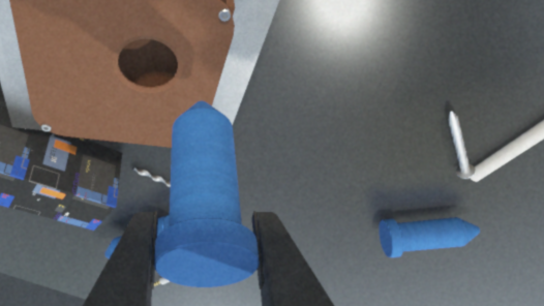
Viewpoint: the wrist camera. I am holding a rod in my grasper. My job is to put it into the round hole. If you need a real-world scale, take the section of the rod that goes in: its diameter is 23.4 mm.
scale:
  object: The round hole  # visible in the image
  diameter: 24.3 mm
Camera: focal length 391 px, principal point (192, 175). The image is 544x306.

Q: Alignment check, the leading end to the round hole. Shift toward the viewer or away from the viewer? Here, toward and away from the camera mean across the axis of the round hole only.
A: Toward

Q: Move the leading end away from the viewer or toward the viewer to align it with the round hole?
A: Toward

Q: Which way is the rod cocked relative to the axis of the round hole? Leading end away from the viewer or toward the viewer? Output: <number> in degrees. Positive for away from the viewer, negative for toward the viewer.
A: 1.2

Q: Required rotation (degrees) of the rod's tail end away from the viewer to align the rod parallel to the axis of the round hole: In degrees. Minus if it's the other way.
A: 1.2

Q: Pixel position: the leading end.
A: (201, 105)

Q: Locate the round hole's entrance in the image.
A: (147, 66)

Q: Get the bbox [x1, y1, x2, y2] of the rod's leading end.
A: [194, 100, 208, 110]

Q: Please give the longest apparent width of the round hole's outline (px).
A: 60 px

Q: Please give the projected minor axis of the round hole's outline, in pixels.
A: 48 px

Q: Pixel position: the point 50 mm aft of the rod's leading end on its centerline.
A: (204, 209)

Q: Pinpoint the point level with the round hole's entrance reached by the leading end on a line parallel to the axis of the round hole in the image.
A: (200, 86)
